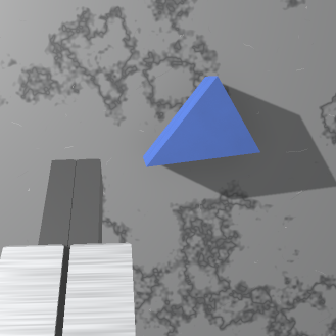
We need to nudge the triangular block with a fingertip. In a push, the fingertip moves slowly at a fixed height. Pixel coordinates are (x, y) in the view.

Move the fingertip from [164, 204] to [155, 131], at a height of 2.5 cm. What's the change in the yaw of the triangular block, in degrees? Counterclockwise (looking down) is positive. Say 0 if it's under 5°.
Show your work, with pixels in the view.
In the view, it goes mostly up.
The center of mass is at [202, 128].
The push's line passes left of the center of mass.
Pushing up, left of the center of mass, turns it clockwise.
Answer: -33
